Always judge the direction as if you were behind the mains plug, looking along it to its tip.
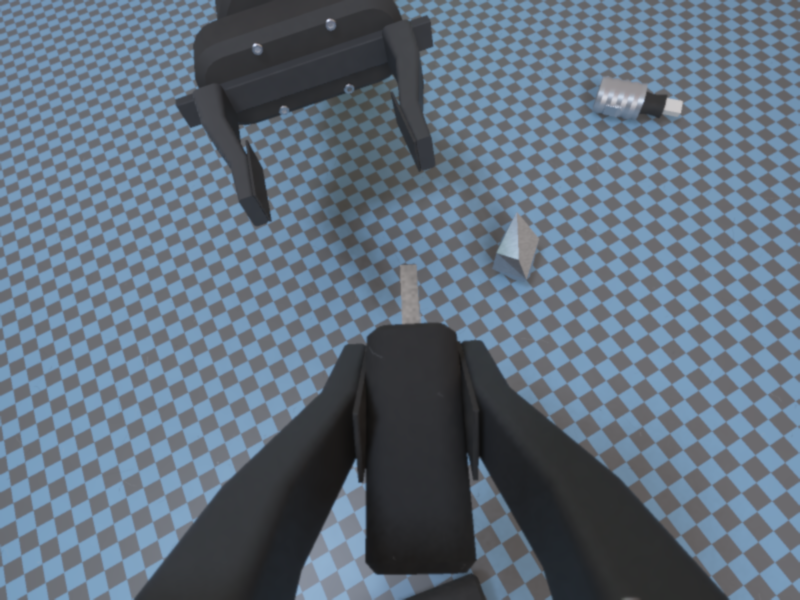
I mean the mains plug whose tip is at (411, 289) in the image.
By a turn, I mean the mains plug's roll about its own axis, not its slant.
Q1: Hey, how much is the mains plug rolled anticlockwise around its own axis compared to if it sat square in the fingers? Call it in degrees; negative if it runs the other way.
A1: 1.9

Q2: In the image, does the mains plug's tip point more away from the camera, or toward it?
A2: Away
